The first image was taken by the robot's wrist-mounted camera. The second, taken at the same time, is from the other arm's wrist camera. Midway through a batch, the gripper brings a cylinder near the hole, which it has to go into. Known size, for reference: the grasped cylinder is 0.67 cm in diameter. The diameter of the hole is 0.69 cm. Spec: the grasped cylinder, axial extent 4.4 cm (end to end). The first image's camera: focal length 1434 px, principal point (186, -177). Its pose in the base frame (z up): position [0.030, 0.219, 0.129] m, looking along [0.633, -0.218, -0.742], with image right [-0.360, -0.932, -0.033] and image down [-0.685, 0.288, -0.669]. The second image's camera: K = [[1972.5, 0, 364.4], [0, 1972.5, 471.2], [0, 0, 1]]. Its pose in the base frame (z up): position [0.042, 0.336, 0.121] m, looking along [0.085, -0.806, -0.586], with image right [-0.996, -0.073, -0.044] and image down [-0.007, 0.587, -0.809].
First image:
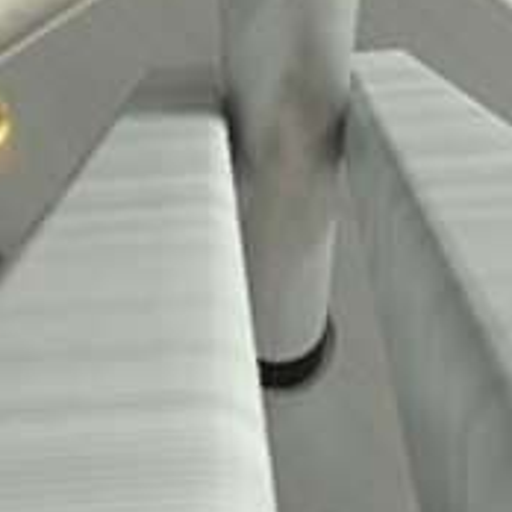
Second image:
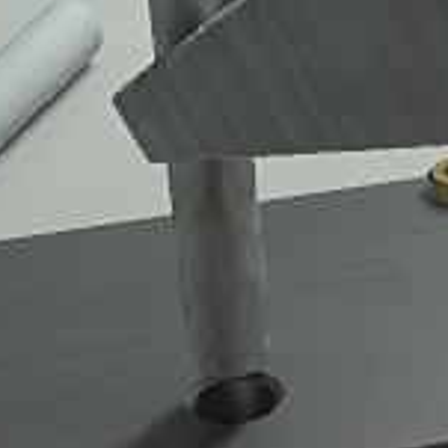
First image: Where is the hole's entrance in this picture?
(276, 336)
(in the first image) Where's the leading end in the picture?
(276, 312)
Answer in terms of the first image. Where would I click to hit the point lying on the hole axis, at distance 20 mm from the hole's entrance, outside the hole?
(281, 200)
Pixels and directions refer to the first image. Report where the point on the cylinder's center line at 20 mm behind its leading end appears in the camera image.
(281, 166)
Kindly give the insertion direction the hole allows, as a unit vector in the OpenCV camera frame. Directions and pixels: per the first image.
[0.03, 0.67, 0.74]
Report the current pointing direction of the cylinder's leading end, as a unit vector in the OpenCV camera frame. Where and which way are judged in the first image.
[0.03, 0.67, 0.74]
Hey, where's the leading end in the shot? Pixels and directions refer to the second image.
(229, 355)
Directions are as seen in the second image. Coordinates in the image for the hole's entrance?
(234, 395)
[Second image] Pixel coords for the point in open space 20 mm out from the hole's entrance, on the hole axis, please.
(212, 179)
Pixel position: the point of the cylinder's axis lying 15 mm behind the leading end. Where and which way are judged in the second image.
(213, 191)
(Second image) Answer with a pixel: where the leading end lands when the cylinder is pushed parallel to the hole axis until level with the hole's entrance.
(233, 396)
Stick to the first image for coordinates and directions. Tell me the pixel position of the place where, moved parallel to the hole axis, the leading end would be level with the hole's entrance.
(275, 336)
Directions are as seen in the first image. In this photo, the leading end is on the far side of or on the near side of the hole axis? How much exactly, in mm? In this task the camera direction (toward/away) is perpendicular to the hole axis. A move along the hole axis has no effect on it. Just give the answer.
0 mm
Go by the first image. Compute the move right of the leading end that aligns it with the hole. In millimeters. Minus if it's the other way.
0
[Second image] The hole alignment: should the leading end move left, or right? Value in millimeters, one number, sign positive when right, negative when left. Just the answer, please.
0
